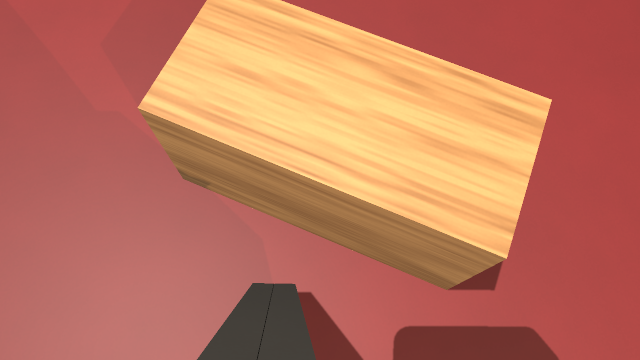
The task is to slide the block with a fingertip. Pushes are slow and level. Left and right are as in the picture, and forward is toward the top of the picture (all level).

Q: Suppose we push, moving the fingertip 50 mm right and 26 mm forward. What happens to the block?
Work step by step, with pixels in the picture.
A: The push goes from [274, 303] to [416, 228].
In the picture, it goes mostly right.
The center of mass is at [341, 144]. Projected to the push's height, it's at [338, 162].
The push's line passes below the center of mass.
Pushing right, below the center of mass, turns it counterclockwise.
Answer: It slides, and turns counterclockwise by about 20° (seen from above).
